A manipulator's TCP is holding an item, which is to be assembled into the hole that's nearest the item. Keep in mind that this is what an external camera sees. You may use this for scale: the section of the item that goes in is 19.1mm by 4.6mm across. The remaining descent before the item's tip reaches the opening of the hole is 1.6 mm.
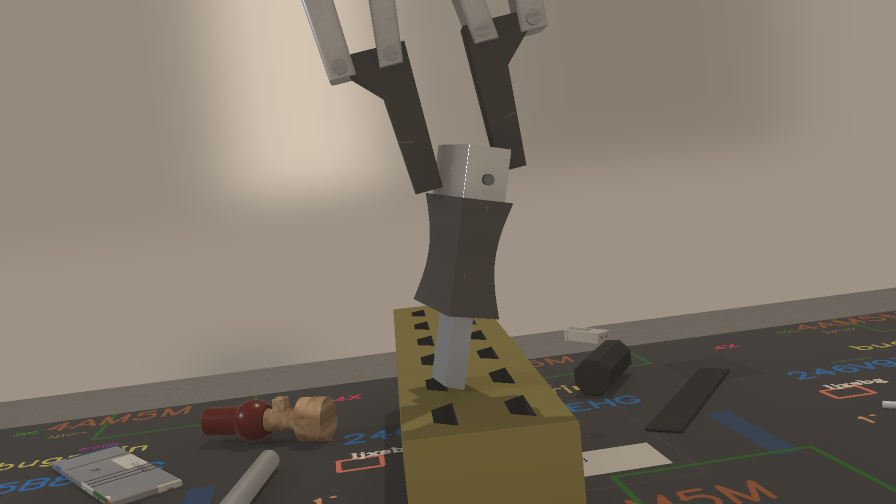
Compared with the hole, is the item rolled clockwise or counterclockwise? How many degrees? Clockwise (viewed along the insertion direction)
counterclockwise, 17°
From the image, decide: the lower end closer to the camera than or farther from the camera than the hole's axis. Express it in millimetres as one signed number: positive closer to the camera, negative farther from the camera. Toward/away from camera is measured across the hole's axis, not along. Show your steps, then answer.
Lower end at (445, 382), hole at (435, 383)
Gap along the axis ≈ 1.6 mm
Pushed straight in, it lands at (446, 387)
Its miss has a component of 4.7 px closer to the camera
Scale that way ≈ 0.8 px/mm
Offset = 4.7 / 0.8 = 5.9 mm
Answer: 5.9
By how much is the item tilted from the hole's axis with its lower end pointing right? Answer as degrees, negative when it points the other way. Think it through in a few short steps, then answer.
Lower end at (445, 382)
50 mm back along its center line: (465, 217)
If it were straight, that would be at (429, 217)
The difference has a component of 36.0 px right
At about 3.36 px/mm, that's 36.0 / 3.36 = 10.7 mm
Its rear end leans asin(10.7 / 50) = 12° that way, so its lower end points left
Answer: -12
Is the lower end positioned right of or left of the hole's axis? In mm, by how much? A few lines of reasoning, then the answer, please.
Lower end at (445, 382), hole at (435, 383)
Gap along the axis ≈ 1.6 mm
Pushed straight in, it lands at (446, 387)
Its miss has a component of 9.9 px right
Scale that way ≈ 3.27 px/mm
Offset = 9.9 / 3.27 = 3.0 mm
Answer: right, 3.0 mm
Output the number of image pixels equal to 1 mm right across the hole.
3.2
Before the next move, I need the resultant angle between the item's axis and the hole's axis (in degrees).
12°
